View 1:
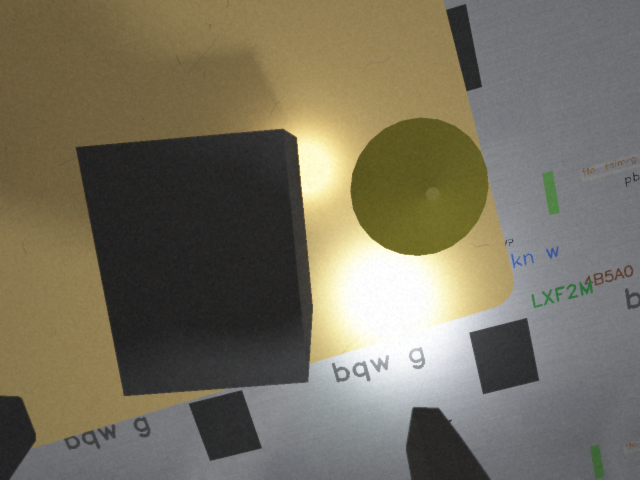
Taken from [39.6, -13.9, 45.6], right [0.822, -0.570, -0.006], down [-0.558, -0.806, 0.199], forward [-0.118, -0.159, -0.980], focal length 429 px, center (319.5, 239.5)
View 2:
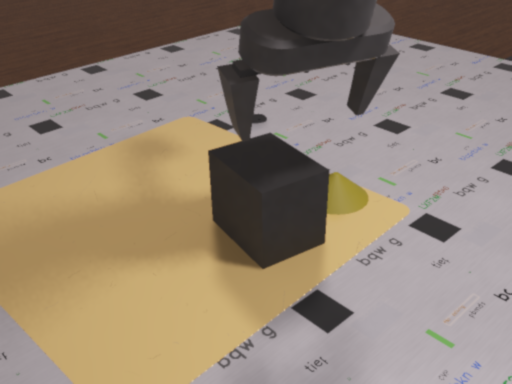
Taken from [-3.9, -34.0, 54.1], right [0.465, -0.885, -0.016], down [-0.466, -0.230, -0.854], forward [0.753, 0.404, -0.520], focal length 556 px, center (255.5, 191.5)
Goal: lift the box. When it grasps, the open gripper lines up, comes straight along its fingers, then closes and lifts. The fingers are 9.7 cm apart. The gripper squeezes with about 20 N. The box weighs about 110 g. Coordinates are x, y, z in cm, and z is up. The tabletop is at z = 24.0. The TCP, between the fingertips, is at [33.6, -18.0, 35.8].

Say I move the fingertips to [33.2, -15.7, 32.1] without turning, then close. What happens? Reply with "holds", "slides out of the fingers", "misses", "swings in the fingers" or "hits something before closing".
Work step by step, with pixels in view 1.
Open fingertips: [48, 303] and [339, 311]
Their height above the table: 8.1 cm
Way in: clear.
Between the pads: nothing. They close 0.3 cm short of it.
Answer: misses

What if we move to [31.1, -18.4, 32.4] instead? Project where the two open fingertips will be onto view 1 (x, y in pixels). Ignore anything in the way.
[50, 402] and [333, 409]
